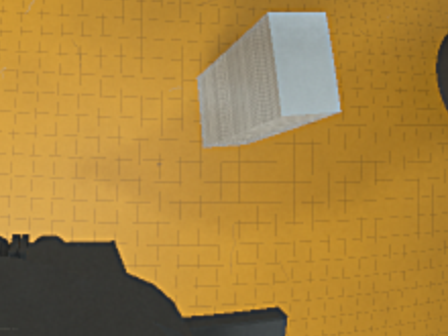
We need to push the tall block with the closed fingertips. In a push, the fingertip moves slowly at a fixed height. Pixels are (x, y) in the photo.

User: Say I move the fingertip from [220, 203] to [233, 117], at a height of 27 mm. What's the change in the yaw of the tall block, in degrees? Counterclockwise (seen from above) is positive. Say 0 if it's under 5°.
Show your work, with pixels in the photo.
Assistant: In the photo, it goes mostly up.
The center of mass is at [255, 91]. Projected to the push's height, it's at [235, 103].
The push's line passes through the center of mass.
Pushing up, through the center of mass, slides it with almost no turn.
Answer: 0
